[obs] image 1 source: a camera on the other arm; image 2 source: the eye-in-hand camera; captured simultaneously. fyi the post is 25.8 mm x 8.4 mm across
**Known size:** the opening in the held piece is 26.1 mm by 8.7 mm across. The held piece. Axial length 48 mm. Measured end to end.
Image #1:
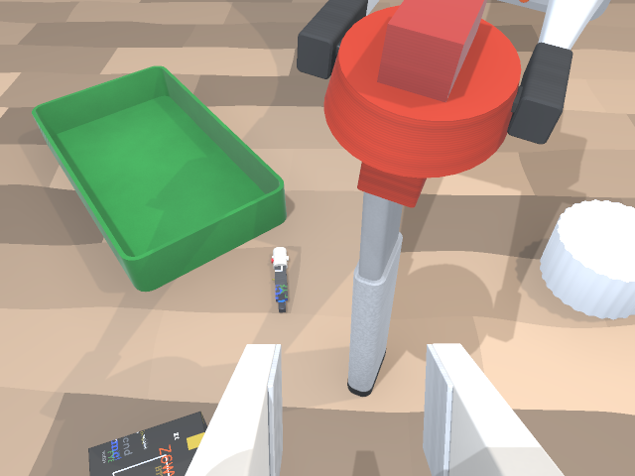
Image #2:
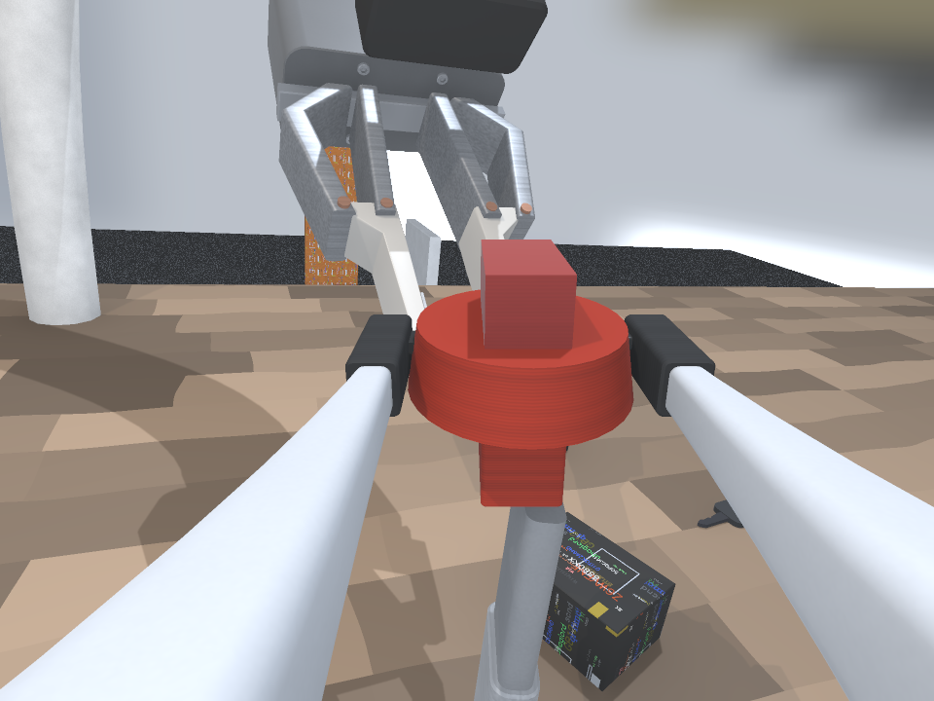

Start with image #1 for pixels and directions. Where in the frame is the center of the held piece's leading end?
(402, 161)

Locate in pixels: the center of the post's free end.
(389, 151)

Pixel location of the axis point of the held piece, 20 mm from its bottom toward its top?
(417, 104)

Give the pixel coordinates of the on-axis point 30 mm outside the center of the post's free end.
(399, 59)

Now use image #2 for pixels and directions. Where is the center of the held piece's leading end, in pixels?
(515, 462)

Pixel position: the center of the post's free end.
(540, 485)

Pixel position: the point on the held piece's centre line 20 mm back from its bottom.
(518, 382)

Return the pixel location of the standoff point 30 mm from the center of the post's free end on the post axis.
(562, 360)

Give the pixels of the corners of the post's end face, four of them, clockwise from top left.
(517, 452), (551, 455), (568, 524), (527, 521)

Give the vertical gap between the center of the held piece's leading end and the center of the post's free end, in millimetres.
1.8 mm

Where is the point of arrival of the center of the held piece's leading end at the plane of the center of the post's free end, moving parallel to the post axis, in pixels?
(514, 469)

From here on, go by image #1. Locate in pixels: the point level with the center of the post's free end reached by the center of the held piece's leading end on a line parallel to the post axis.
(401, 166)

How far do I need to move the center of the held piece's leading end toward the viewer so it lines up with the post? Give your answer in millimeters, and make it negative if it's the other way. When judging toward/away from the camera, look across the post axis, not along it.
-6.6

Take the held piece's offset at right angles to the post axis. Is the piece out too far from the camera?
No

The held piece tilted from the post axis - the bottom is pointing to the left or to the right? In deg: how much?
Left, 6 degrees

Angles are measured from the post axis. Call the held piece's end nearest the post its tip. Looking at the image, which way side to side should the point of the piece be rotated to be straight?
Right

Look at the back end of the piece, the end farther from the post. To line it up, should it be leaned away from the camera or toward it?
Away

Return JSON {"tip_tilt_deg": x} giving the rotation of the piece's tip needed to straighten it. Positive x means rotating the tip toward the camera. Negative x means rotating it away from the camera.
{"tip_tilt_deg": 2}

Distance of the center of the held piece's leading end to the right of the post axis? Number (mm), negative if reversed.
4.1

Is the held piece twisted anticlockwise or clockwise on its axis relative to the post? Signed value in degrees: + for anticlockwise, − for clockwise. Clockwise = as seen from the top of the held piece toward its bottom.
0

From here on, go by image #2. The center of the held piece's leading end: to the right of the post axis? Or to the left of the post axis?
Left

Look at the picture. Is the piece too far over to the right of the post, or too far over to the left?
left
